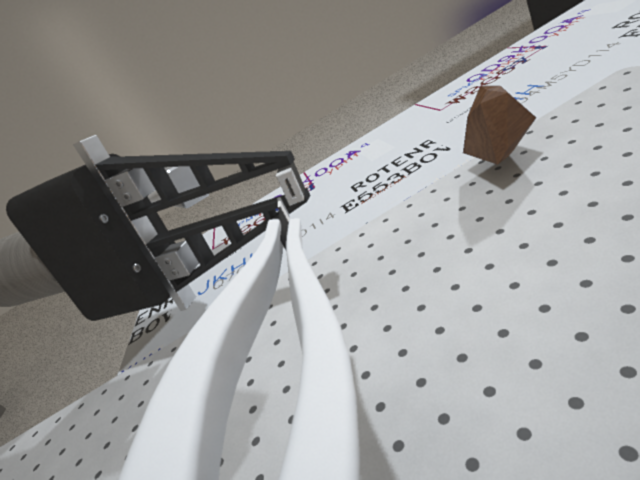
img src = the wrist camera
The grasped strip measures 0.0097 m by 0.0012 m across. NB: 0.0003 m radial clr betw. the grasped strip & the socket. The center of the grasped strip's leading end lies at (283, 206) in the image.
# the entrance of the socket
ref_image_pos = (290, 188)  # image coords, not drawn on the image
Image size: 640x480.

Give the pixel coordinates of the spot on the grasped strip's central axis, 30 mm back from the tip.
(285, 237)

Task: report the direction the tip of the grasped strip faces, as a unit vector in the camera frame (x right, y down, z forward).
[-0.11, -0.48, 0.87]

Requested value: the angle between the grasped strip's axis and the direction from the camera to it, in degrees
24°

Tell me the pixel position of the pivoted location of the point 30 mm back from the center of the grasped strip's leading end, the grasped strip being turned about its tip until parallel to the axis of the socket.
(278, 232)

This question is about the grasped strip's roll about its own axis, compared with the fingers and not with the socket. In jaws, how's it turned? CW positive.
-21°

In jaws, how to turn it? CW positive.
+21°

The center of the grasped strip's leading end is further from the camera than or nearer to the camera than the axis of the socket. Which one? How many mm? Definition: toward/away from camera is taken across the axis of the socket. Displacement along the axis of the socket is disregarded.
further, 4.5 mm

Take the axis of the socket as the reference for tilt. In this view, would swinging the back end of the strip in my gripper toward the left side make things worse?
No

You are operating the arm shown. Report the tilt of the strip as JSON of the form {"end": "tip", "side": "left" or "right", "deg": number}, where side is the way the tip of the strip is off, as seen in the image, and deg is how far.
{"end": "tip", "side": "left", "deg": 6}

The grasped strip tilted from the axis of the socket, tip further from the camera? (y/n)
no

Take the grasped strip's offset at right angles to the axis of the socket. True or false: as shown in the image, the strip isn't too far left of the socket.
False

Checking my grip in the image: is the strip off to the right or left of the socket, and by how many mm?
Left, 1.6 mm

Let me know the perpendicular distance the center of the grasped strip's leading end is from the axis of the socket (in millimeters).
4.8 mm
